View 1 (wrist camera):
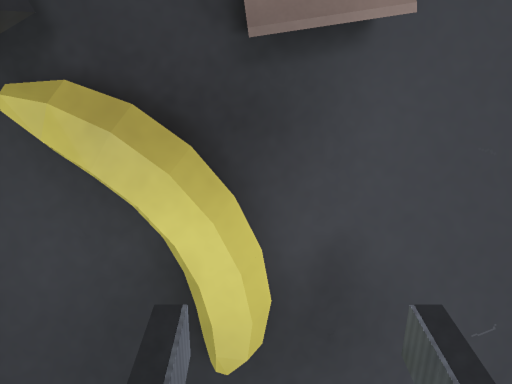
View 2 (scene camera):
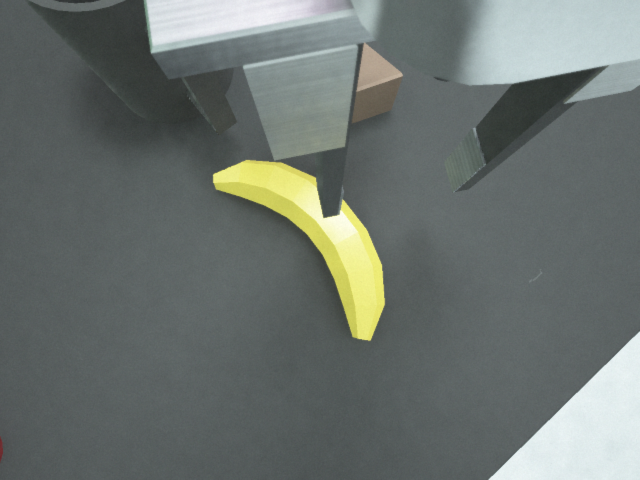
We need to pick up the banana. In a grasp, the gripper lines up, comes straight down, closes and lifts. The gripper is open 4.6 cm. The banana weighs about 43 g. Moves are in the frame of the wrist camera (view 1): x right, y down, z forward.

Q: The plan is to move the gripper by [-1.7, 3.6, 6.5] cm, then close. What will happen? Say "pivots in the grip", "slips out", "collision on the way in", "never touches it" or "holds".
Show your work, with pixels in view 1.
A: Open fingertips: [168, 371] and [295, 371]
Their height above the table: 1.0 cm
Way in: clear.
The fingers overlap it by 0.4 cm from their tips.
They meet a corner or a slope.
That's too steep for friction to hold.
Answer: slips out
